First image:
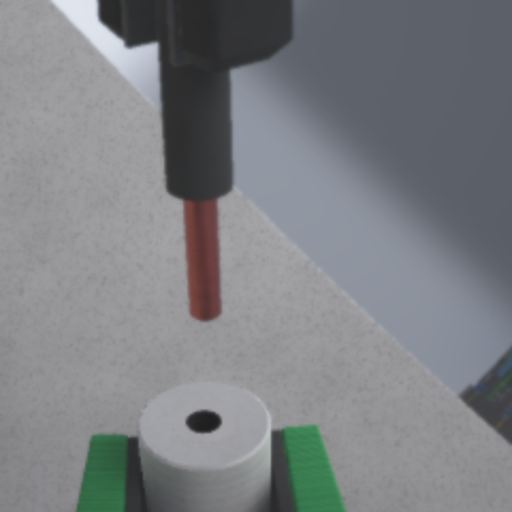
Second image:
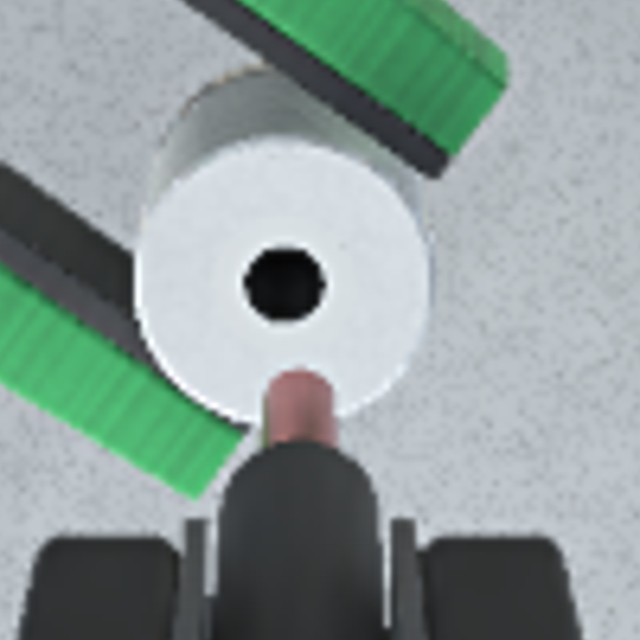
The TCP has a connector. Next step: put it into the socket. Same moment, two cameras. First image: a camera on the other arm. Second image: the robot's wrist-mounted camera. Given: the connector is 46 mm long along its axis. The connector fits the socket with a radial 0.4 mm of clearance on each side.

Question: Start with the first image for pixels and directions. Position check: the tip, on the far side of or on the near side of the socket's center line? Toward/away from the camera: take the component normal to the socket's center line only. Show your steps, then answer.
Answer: The first image: tip at [205, 315], socket at [203, 421]
The second image: tip at [299, 401], socket at [284, 284]
Let g be the gap along the axis, d the offset away from the first image's camera, and s the offset to the right in the first image
s ≈ 1.0 mm
In the first image it looks 13.3 mm out along the axis: 0.73 g + 0.69 d = 13.3
In the second image it looks 0.9 mm across the axis (right is positive): 0.82 d - 0.57 s = 0.9
Solving: g = 16.5 mm, d = 1.8 mm
Answer: far side
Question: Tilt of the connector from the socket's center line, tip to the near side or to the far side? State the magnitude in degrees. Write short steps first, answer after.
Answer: Tip at [205, 315]
30 mm back along its center line: [195, 85]
If it were straight, that would be at [195, 85]
The difference has a component of 0.0 px to the near side
At about 2.95 px/mm, that's 0.0 / 2.95 = 0.0 mm
Its rear end leans asin(0.0 / 30) = 0° that way
Answer: 0 degrees
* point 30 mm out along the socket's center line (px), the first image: [193, 229]
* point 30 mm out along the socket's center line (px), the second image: [281, 448]
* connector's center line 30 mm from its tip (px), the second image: [299, 608]
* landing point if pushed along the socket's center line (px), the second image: [299, 314]
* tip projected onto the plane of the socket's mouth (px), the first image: [210, 412]
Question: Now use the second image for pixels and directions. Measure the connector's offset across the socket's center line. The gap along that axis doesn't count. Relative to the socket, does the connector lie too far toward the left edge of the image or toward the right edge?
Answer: It lies too far toward the right edge.
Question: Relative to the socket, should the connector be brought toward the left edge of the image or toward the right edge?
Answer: It should be brought toward the left edge.
